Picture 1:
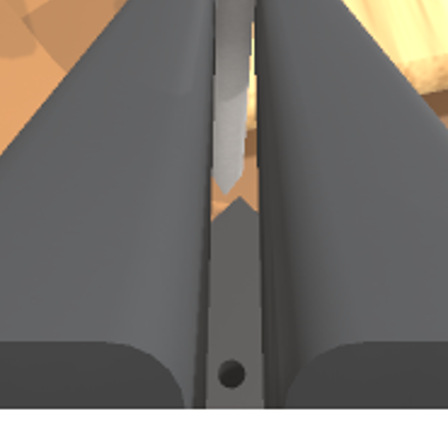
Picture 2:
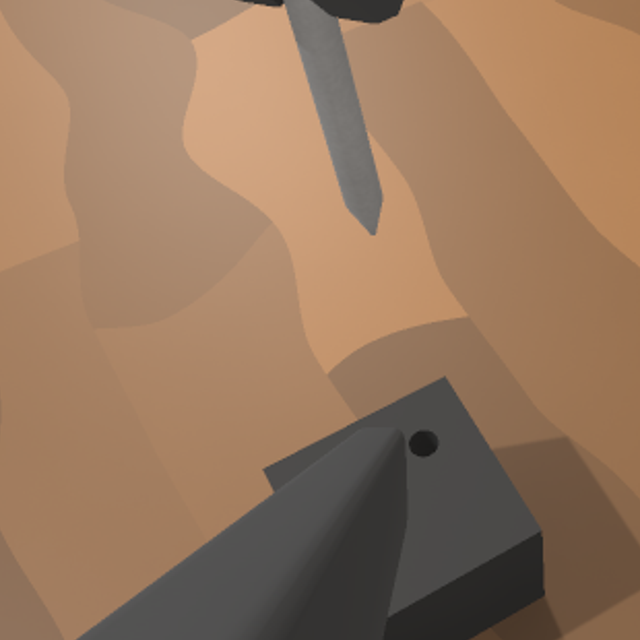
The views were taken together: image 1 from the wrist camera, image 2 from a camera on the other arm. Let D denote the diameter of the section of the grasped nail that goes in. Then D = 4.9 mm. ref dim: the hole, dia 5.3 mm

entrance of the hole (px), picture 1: (231, 374)
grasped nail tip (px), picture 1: (225, 192)
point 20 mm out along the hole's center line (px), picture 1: (231, 332)
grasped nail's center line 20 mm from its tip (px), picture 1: (228, 125)
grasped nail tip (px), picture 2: (373, 233)
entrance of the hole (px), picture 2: (423, 443)
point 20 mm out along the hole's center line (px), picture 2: (411, 390)
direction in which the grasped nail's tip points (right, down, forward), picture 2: [0.04, 0.54, 0.84]
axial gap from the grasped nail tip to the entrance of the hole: 67.7 mm
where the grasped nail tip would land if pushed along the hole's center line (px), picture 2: (424, 457)
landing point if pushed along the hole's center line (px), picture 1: (227, 360)

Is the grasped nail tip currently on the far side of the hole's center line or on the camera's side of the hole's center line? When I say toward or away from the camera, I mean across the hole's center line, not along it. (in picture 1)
far side

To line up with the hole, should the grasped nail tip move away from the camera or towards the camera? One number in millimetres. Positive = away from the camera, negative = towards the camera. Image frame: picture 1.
-2.6

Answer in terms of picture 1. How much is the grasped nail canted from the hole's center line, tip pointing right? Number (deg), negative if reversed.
-2

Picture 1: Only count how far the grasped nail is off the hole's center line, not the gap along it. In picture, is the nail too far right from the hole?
No

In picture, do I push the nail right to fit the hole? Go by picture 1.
Yes

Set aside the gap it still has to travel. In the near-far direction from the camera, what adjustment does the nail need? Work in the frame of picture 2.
Move it farther from the camera.

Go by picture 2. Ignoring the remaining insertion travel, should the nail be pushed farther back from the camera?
Yes.
